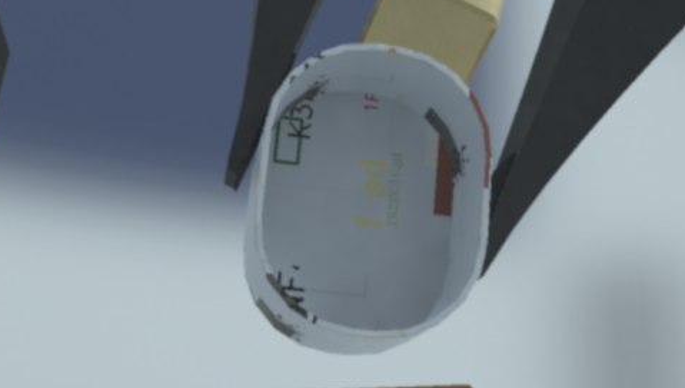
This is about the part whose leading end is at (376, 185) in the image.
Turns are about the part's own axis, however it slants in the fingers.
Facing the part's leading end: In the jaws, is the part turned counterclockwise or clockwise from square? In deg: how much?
counterclockwise, 18°
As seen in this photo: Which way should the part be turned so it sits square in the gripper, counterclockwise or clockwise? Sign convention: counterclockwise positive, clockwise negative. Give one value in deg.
-18
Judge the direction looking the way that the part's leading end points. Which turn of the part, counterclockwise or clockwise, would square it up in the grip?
counterclockwise
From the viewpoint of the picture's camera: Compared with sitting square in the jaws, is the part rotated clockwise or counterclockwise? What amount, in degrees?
counterclockwise, 18°
